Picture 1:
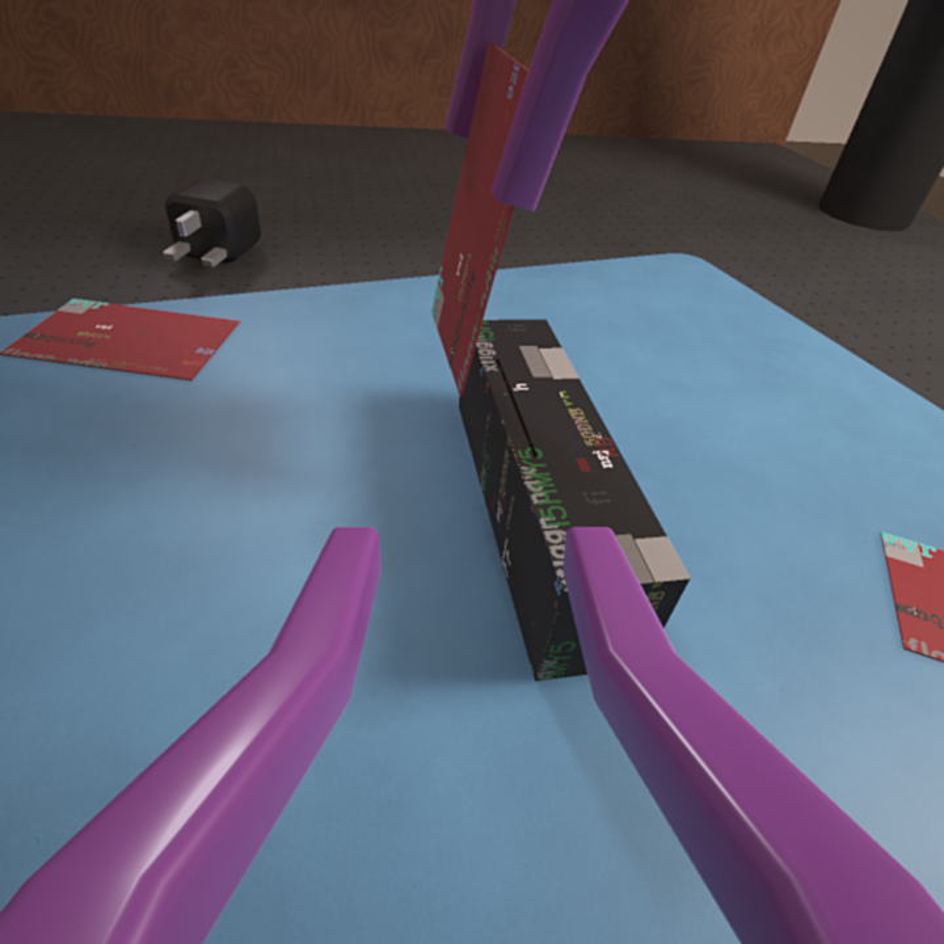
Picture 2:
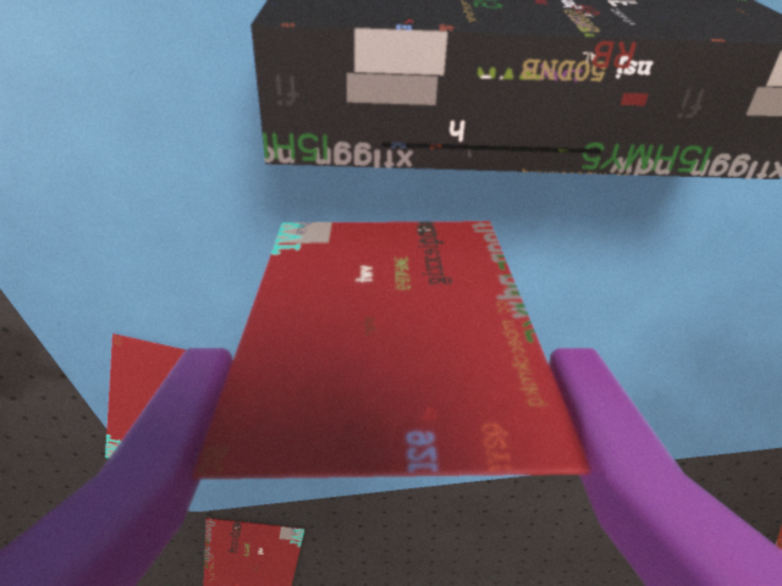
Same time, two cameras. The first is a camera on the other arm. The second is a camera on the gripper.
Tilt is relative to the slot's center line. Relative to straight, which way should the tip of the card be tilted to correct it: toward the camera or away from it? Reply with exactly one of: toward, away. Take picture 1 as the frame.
away
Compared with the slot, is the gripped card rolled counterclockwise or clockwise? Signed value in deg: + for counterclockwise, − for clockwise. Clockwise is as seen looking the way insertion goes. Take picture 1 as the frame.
2
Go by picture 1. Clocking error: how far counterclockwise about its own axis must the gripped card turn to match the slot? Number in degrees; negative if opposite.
-2
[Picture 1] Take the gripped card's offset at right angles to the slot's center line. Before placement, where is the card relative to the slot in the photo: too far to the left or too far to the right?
It's too far to the left.
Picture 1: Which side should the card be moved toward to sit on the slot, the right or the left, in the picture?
right
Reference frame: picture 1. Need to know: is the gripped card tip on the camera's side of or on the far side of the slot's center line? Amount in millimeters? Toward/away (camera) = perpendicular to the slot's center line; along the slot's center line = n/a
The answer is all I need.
20 mm to the far side
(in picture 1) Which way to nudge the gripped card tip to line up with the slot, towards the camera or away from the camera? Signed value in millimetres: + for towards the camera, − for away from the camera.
20
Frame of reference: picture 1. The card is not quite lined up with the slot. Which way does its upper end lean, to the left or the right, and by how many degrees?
To the right, 9°
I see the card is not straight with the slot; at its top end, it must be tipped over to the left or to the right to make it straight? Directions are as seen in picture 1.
It must be tipped to the left.
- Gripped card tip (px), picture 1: (445, 350)
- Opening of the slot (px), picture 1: (514, 403)
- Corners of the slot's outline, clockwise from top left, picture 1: (496, 360), (499, 360), (537, 454), (533, 455)
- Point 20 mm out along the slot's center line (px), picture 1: (523, 349)
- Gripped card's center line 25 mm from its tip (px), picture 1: (461, 283)
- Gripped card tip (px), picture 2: (386, 223)
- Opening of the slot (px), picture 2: (491, 148)
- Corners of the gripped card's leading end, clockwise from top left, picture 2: (287, 222), (484, 220), (484, 223), (287, 225)
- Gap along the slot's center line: 5 mm
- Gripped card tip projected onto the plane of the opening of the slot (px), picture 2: (386, 213)
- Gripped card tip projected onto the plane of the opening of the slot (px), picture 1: (444, 362)
